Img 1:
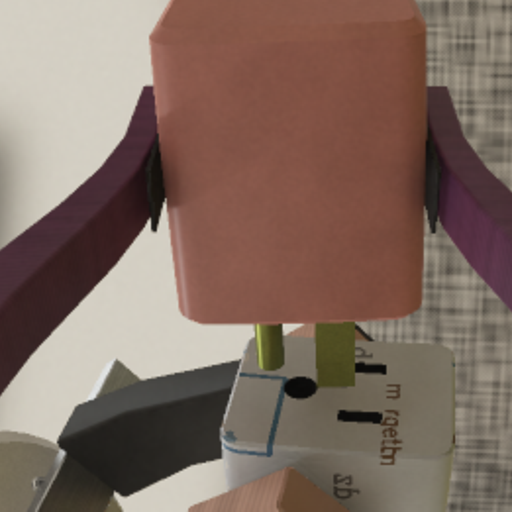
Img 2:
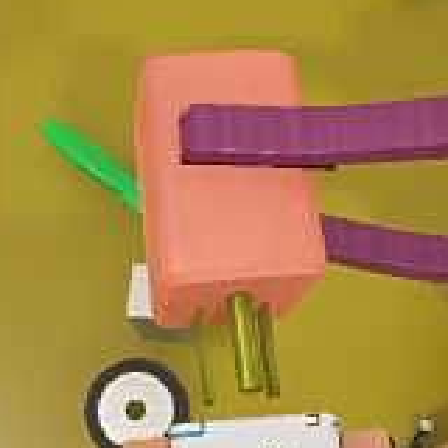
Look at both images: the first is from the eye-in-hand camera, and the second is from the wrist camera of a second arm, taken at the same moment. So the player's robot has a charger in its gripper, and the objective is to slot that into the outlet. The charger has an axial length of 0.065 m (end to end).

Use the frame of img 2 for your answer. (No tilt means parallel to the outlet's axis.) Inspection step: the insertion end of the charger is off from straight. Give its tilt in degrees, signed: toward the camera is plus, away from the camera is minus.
-2°
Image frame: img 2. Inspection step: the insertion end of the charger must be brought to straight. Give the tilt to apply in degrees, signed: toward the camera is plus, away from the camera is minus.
2°
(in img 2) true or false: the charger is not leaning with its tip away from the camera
false
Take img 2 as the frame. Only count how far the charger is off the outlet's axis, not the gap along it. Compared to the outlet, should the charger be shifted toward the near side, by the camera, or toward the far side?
Toward the far side, 5.0 mm.
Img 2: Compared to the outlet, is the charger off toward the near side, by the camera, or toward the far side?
Toward the near side, 5.0 mm.
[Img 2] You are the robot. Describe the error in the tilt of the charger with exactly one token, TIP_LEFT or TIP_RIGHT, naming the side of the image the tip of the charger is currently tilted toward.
TIP_RIGHT
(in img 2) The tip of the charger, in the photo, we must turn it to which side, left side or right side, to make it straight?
left
